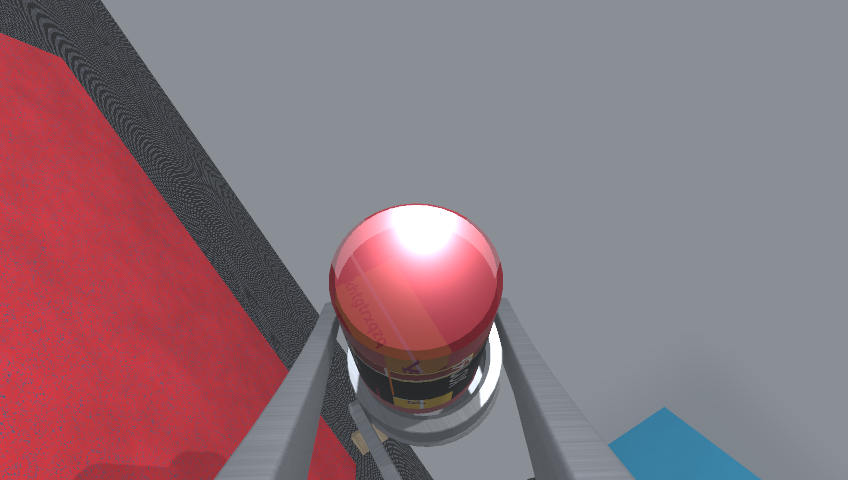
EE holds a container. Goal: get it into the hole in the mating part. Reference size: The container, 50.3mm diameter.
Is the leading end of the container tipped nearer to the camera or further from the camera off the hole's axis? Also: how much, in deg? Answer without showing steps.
further, 1°

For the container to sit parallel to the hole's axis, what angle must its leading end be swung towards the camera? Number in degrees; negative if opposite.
1

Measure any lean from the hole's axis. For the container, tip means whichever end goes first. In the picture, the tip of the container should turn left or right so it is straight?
right

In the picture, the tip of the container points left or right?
left

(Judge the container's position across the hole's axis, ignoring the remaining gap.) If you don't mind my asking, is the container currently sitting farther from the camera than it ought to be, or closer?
closer

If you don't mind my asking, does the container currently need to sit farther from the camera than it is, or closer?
farther
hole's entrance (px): [424, 350]
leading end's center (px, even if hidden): [417, 351]
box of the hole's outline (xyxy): [363, 295, 486, 414]
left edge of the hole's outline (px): [363, 362]
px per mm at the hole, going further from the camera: 2.2
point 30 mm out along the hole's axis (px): [420, 324]
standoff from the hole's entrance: 11.3 mm
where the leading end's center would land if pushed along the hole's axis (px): [419, 359]
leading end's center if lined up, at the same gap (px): [422, 341]
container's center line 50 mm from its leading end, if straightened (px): [408, 299]
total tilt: 3°
